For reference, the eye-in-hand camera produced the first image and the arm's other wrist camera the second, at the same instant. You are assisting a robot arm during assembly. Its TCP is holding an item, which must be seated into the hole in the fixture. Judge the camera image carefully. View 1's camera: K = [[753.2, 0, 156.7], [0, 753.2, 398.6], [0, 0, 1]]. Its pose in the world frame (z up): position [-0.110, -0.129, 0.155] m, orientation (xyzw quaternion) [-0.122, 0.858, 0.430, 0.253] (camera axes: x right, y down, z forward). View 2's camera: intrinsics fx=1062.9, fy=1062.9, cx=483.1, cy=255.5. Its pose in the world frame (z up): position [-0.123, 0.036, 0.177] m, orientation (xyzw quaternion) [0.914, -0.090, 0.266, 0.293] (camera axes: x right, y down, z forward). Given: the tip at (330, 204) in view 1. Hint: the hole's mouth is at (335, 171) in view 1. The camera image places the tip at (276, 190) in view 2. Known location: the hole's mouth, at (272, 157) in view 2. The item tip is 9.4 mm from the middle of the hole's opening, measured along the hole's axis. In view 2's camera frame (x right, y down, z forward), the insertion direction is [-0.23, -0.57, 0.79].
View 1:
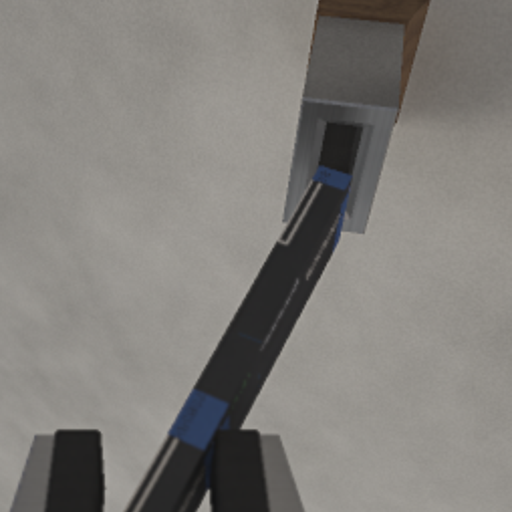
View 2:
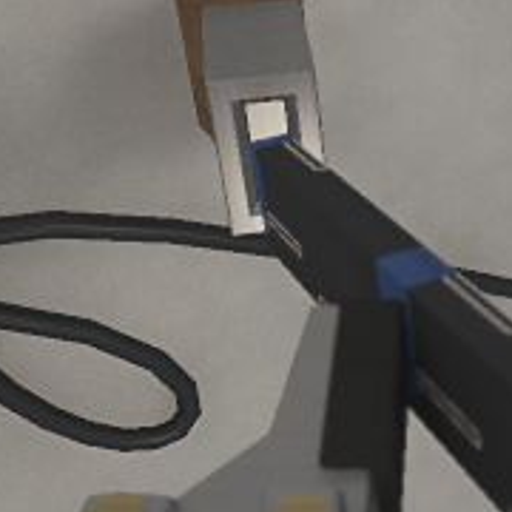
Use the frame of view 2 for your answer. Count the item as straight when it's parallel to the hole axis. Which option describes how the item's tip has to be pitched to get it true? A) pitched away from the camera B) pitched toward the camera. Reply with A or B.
B

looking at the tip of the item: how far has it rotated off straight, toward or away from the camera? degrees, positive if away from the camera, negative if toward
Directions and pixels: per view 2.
+11°

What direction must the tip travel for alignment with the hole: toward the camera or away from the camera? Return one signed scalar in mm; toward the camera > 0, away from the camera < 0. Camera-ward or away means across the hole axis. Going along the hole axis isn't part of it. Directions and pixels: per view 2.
0.1
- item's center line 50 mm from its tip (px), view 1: (200, 443)
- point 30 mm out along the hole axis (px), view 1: (318, 287)
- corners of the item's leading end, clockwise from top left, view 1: (320, 164), (353, 174), (339, 240), (310, 230)
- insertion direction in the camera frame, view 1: [0.23, -0.78, 0.58]
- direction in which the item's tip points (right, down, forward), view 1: [0.47, -0.80, 0.37]
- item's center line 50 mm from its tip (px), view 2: (424, 334)
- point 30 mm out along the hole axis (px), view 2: (287, 272)
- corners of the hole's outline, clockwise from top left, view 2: (243, 109), (286, 104), (299, 202), (258, 207)
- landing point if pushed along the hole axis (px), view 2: (272, 158)
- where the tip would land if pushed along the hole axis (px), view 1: (335, 171)

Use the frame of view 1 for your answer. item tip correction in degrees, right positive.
-16

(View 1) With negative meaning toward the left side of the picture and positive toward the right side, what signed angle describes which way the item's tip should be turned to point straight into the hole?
-16°
